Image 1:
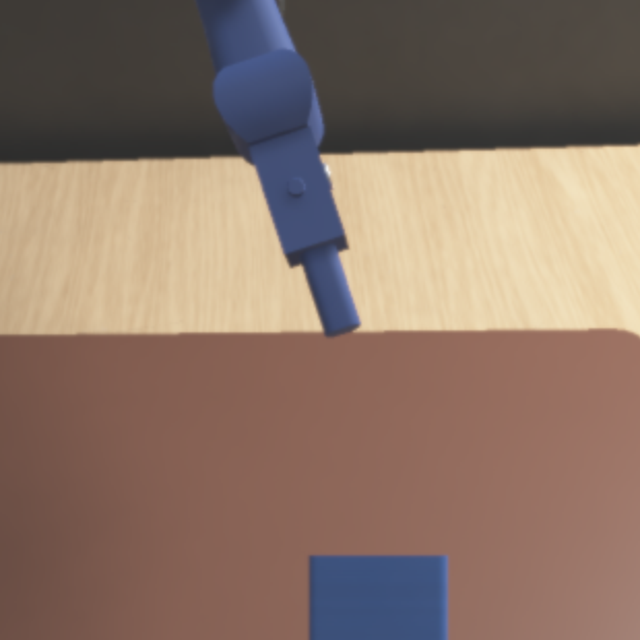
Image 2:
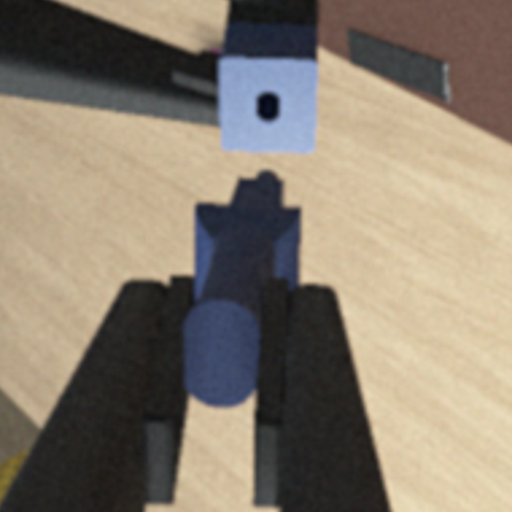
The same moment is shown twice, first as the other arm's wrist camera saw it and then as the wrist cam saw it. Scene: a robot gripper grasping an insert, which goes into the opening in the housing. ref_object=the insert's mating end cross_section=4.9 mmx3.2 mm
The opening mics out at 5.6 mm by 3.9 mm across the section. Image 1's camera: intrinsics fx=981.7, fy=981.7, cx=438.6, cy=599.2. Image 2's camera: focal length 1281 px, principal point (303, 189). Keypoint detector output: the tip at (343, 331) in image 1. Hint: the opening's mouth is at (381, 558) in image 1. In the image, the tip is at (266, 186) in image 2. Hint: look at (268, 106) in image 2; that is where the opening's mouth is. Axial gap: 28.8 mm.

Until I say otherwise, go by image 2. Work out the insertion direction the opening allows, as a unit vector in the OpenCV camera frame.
[0.02, -0.56, 0.82]
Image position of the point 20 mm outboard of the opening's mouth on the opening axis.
(262, 179)
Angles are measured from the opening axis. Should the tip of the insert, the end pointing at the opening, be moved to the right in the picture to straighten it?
No
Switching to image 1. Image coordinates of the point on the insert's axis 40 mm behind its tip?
(242, 24)
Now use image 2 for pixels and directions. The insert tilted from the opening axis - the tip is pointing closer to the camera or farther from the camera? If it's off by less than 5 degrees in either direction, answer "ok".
Farther
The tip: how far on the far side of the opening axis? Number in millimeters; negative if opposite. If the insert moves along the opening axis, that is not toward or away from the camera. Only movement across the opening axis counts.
-5
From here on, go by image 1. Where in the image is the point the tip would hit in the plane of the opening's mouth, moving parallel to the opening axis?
(343, 558)
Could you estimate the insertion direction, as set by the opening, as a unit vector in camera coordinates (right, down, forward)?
[0.00, 1.00, -0.01]
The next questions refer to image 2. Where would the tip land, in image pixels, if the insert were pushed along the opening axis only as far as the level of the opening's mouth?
(274, 79)
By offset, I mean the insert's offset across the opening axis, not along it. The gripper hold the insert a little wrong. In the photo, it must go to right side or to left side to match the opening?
Left side
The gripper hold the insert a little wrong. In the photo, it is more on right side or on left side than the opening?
Right side
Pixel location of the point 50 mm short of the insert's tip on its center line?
(227, 330)
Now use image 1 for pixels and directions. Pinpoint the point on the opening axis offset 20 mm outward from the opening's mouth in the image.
(381, 398)
